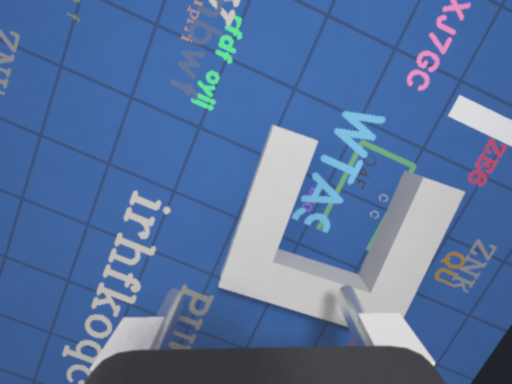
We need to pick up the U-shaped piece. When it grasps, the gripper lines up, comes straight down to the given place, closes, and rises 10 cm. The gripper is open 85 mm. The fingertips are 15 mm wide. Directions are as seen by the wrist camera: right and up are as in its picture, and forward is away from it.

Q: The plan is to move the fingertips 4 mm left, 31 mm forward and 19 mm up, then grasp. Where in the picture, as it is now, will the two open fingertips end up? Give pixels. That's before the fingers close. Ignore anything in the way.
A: (187, 254) and (320, 251)

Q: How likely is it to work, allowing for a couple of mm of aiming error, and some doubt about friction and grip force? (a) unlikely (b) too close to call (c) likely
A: c
